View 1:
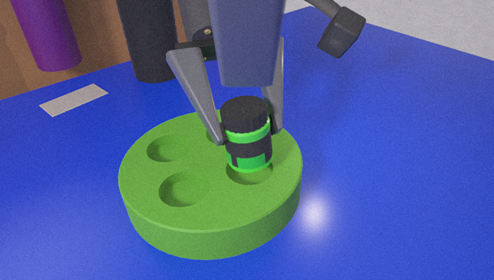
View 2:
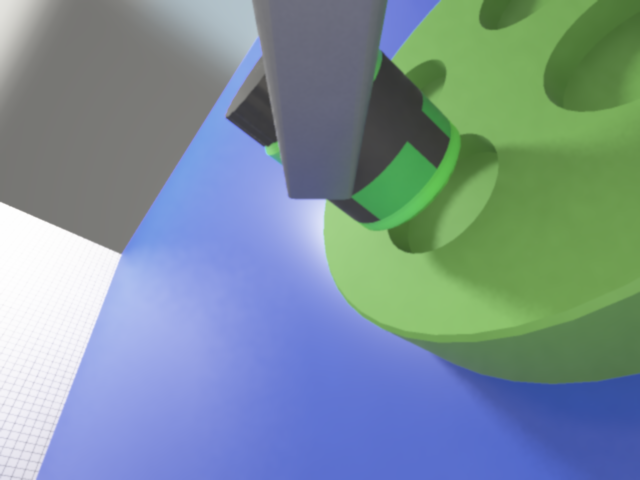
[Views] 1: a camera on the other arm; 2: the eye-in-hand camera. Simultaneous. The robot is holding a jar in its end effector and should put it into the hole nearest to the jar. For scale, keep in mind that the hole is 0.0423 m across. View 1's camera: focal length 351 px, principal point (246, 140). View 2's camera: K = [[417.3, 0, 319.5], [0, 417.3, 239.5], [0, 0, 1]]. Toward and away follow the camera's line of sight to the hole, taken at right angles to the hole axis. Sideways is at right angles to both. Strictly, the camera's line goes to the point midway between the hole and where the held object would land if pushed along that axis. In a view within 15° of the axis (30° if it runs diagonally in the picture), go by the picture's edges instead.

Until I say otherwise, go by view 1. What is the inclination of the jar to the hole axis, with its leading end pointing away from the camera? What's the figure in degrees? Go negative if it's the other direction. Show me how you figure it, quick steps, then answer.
Leading end at (250, 159)
50 mm back along its center line: (243, 110)
If it were straight, that would be at (248, 110)
The difference has a component of 0.4 px further from the camera
At about 0.69 px/mm, that's 0.4 / 0.69 = 0.6 mm
Its rear end leans asin(0.6 / 50) = 1° that way, so its leading end points nearer to the camera
Answer: -1

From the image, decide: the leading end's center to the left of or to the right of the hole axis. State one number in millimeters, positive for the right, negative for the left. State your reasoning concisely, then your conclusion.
Leading end at (250, 159), hole at (249, 168)
Gap along the axis ≈ 11.1 mm
Pushed straight in, it lands at (251, 168)
Its miss has a component of 1.7 px to the right
Scale that way ≈ 1.13 px/mm
Offset = 1.7 / 1.13 = 1.5 mm
Answer: 1.5

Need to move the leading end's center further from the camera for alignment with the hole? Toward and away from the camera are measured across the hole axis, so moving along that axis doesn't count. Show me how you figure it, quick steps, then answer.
View 1: leading end at (250, 159), hole at (249, 168)
View 2: leading end at (408, 179), hole at (436, 192)
Let g be the gap along the axis, d the offset away from view 1's camera, and s the offset to the right in view 1
s ≈ 1.5 mm
In view 1 it looks 7.5 mm out along the axis: 0.74 g + 0.67 d = 7.5
In view 2 it looks 8.7 mm out along the axis: 0.81 g - 0.39 d - 0.44 s = 8.7
Solving: g = 11.1 mm, d = -1.0 mm
Answer: yes

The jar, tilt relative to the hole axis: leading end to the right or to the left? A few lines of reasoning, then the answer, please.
Leading end at (250, 159)
50 mm back along its center line: (243, 110)
If it were straight, that would be at (248, 110)
The difference has a component of 5.4 px to the left
At about 1.28 px/mm, that's 5.4 / 1.28 = 4.2 mm
Its rear end leans asin(4.2 / 50) = 5° that way, so its leading end points to the right
Answer: right
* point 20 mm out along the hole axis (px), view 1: (248, 150)
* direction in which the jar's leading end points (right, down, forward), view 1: [0.12, 0.79, 0.59]
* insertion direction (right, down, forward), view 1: [0.04, 0.79, 0.61]
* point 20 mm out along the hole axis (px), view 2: (391, 158)
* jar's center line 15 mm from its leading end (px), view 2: (374, 149)
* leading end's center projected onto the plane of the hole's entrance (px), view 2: (433, 197)
